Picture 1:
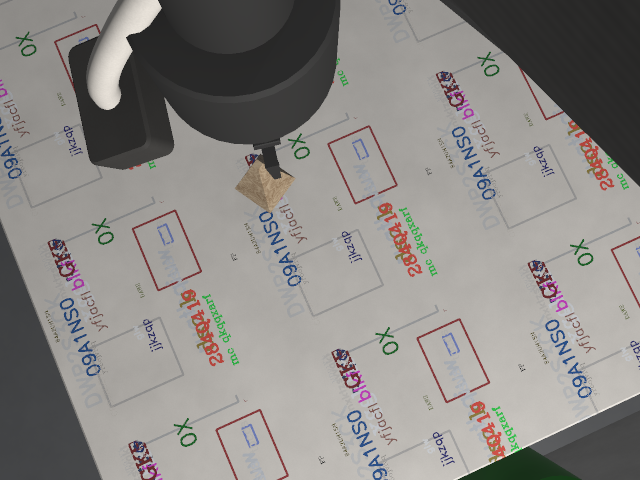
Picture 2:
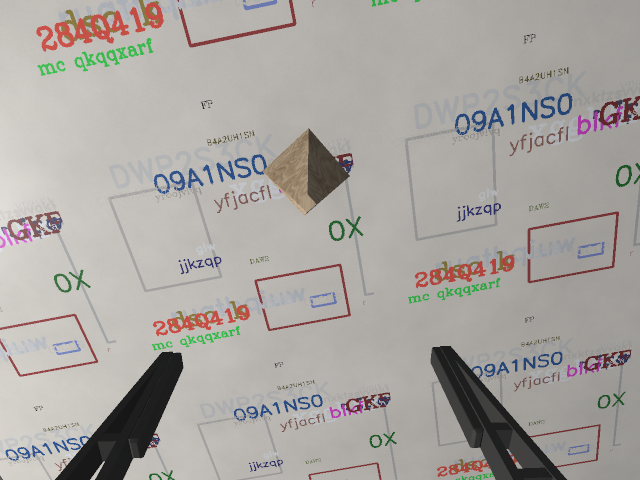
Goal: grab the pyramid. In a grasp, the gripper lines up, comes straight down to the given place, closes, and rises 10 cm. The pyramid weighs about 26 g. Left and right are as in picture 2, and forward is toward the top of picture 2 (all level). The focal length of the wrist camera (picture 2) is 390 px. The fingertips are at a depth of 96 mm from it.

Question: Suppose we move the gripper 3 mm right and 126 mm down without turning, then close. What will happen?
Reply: A finger catches its edge, and pushes it aside.

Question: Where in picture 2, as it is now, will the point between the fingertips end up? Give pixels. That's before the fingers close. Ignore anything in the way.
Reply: (312, 212)

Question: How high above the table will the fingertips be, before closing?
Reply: 39 mm
